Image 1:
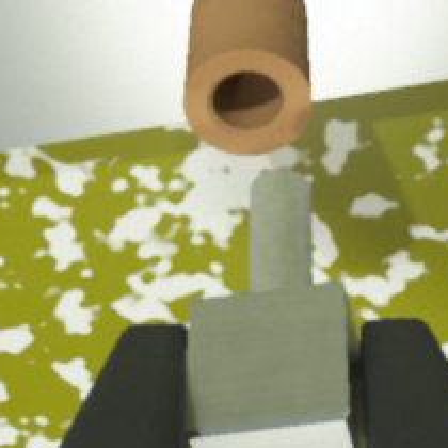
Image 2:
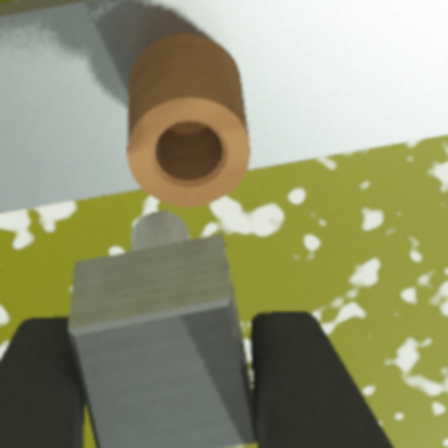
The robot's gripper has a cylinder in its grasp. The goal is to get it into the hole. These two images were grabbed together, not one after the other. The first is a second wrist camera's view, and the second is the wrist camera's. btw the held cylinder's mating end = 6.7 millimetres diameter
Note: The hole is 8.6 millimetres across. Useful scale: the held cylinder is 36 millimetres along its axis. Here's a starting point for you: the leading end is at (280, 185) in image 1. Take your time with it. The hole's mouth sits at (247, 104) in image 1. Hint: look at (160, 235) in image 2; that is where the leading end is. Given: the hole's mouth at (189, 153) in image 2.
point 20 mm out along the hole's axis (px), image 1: (246, 209)
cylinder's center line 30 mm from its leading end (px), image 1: (281, 416)
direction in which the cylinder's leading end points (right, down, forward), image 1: [-0.03, -0.66, 0.75]
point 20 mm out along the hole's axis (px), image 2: (193, 237)
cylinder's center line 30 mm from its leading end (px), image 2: (164, 357)
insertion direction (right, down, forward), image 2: [-0.05, -0.41, 0.91]
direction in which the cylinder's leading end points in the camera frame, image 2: [-0.06, -0.27, 0.96]
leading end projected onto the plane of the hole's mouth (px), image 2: (159, 162)
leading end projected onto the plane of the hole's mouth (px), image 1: (279, 95)

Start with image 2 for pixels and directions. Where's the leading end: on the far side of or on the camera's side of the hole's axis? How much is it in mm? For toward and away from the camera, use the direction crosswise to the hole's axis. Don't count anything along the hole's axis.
far side, 1.2 mm

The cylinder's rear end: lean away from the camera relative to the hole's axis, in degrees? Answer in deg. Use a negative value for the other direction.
-8.7

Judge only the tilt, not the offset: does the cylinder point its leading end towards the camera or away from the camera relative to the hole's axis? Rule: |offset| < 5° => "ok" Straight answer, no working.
away

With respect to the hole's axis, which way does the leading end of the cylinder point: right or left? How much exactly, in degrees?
left, 0.6°

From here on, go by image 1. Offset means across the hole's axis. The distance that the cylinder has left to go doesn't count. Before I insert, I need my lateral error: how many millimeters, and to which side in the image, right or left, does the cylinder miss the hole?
3.7 mm, right

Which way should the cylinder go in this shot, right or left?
It should go left.
